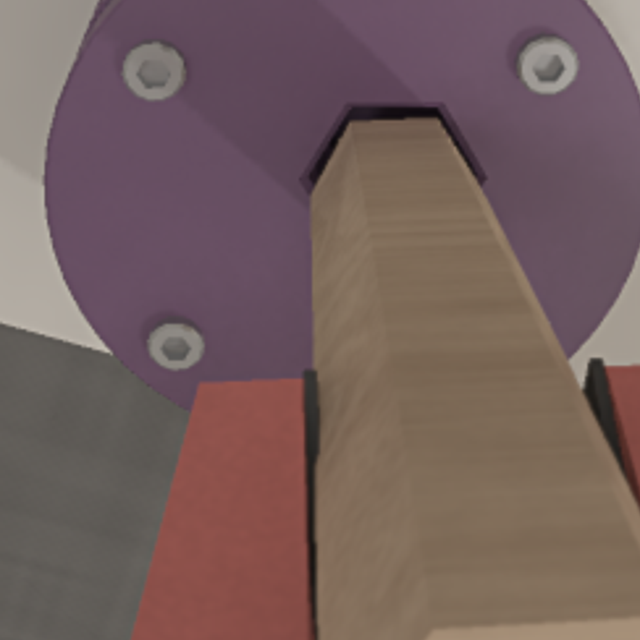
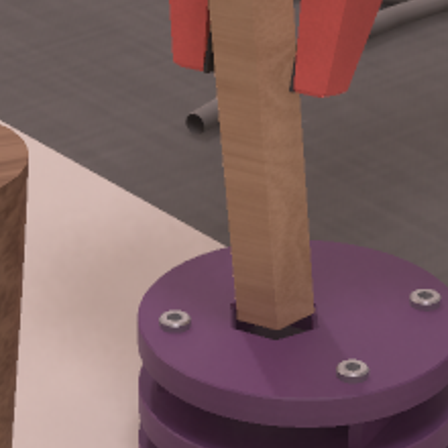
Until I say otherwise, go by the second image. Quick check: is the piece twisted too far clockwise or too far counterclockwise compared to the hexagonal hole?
counterclockwise

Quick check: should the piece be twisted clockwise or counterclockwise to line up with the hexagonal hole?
clockwise

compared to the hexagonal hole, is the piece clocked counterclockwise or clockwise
counterclockwise

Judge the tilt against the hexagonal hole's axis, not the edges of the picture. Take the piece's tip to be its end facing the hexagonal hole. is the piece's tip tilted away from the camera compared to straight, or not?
yes

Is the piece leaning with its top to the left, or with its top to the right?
Top to the left
